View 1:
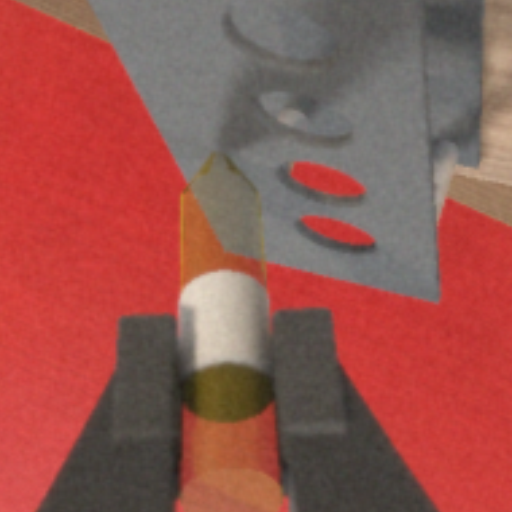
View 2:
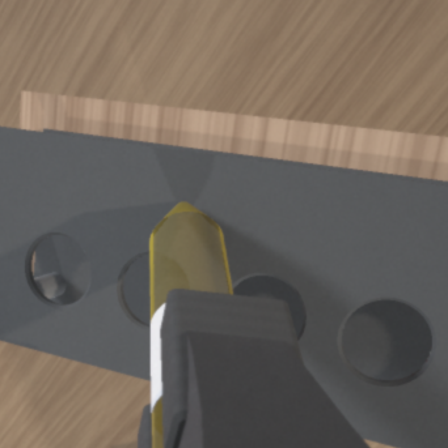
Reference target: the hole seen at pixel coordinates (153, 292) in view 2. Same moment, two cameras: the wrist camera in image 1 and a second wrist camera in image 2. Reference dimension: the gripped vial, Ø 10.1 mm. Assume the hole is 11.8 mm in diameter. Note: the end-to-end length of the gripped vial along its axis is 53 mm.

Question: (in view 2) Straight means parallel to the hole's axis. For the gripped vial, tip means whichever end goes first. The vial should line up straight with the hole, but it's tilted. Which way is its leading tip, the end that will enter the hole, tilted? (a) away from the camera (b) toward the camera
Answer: a

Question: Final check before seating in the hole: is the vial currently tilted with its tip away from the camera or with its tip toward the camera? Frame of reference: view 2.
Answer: It is tilted with its tip 12° away from the camera.

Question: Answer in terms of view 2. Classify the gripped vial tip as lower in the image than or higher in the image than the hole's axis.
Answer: higher

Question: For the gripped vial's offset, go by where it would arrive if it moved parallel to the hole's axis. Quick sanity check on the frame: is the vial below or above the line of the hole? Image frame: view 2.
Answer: Above

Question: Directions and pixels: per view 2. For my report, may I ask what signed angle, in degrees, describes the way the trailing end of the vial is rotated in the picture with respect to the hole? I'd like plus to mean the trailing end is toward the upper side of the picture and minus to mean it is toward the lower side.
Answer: -33°

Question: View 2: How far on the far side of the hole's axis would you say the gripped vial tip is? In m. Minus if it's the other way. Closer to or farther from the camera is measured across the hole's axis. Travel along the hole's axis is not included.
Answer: -0.0093

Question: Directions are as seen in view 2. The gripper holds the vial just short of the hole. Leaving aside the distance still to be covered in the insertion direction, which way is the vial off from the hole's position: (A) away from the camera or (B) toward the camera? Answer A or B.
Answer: B
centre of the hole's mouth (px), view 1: [321, 185]
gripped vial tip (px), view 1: [218, 158]
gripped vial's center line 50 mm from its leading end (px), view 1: [230, 472]
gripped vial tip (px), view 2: [183, 209]
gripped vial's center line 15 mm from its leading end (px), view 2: [188, 269]
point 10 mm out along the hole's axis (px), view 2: [126, 304]
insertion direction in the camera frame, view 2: [0.39, -0.24, 0.89]
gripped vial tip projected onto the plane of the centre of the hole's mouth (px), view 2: [185, 208]
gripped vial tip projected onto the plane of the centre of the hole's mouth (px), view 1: [220, 152]

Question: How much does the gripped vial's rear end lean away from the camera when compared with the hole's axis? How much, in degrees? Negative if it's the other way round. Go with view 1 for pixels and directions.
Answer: -32
